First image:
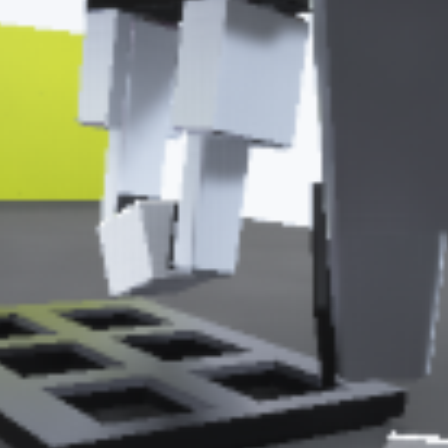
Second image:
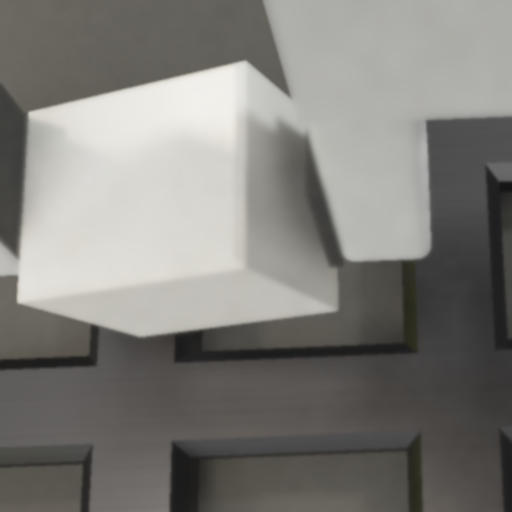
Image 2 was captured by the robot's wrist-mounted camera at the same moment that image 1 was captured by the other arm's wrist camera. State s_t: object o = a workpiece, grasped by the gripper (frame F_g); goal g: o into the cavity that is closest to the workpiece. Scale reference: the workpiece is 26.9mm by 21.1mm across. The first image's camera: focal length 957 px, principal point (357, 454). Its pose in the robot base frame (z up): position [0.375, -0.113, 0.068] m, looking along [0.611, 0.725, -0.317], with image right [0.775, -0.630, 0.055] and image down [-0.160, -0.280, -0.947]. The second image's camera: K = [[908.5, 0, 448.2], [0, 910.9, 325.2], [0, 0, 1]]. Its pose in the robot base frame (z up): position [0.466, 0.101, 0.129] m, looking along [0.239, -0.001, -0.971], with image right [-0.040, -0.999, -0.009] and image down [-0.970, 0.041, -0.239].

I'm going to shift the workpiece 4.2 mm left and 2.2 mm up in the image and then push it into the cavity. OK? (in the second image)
Not yet. That move goes the wrong way. Swing the workpiece's top 19° right and 2° up in the image, pivoting on its bottom. Move the workpiece 4.2 mm right and 2.2 mm up in the image. Then guide it straight in.
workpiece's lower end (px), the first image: (166, 287)
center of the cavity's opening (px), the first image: (180, 344)
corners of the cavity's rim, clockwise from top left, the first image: (119, 338), (191, 331), (243, 351), (169, 359)
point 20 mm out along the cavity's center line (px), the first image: (180, 273)
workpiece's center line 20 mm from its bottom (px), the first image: (153, 215)
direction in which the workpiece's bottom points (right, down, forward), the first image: [0.17, 0.98, 0.08]
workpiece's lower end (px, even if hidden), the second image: (239, 240)
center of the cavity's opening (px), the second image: (296, 262)
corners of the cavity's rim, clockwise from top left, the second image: (193, 187), (398, 179), (402, 339), (189, 348)
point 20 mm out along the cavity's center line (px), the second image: (266, 209)
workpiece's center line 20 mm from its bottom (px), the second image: (131, 185)
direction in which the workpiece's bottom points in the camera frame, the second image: [0.33, 0.19, 0.92]
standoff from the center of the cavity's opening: 15.5 mm
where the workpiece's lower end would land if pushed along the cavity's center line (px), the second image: (265, 277)
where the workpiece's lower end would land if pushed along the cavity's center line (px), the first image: (167, 342)
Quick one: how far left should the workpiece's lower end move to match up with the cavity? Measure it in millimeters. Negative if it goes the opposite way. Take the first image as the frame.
-3.8
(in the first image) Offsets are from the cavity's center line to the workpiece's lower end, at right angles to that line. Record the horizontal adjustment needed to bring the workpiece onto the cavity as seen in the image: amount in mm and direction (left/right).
3.8 mm right
